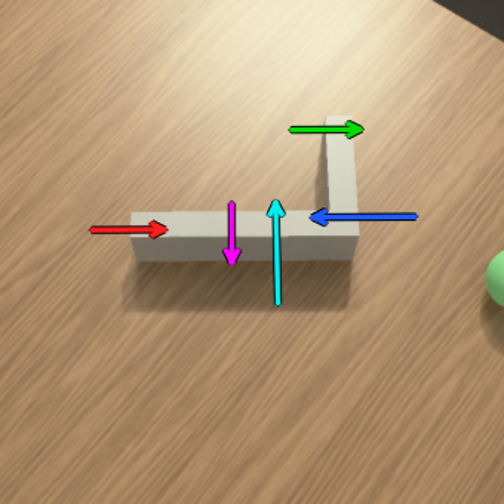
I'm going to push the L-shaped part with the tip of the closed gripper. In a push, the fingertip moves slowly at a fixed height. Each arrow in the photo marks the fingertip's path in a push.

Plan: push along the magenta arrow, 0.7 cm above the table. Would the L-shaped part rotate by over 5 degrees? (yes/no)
yes
